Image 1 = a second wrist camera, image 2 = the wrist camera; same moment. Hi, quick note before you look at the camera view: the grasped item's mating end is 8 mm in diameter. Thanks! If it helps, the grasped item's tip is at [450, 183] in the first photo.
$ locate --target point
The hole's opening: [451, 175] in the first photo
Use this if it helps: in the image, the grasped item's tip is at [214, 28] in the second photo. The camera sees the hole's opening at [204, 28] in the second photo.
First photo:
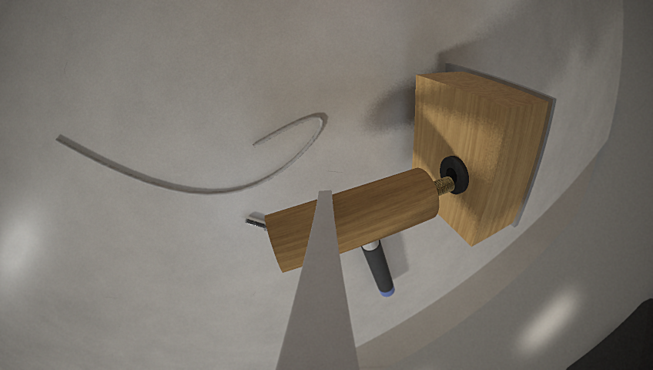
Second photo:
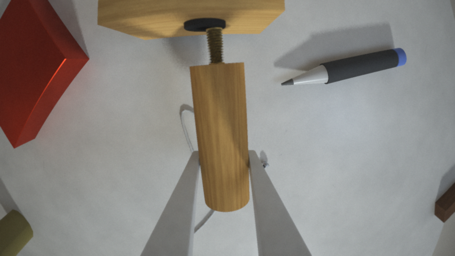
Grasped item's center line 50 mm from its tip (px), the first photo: [361, 215]
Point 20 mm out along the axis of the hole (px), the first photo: [420, 186]
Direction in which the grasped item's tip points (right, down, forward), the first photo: [0.94, -0.29, 0.18]
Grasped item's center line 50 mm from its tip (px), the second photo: [221, 130]
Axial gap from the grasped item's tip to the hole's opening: 0.3 mm
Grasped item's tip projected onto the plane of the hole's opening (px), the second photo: [214, 27]
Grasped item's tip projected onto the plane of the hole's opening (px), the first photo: [450, 183]
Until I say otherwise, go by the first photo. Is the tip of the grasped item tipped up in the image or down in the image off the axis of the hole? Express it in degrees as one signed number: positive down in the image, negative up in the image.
-1
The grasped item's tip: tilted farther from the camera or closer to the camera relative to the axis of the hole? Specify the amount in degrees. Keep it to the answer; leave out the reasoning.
Closer, 3 deg
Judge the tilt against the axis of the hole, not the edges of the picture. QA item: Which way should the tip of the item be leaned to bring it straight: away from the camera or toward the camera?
The tip should be leaned 3° away from the camera.
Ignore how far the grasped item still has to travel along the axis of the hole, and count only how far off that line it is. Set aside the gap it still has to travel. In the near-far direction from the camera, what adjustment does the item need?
Move it nearer the camera.
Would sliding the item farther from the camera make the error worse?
Yes
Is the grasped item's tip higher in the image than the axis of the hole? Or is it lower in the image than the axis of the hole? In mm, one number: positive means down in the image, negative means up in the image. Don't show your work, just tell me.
3.3
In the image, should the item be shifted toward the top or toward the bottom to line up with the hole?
Toward the top
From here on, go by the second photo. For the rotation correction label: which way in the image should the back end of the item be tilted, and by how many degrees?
Left, 3°
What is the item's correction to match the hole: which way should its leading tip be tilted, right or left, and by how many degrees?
Right, 3 degrees
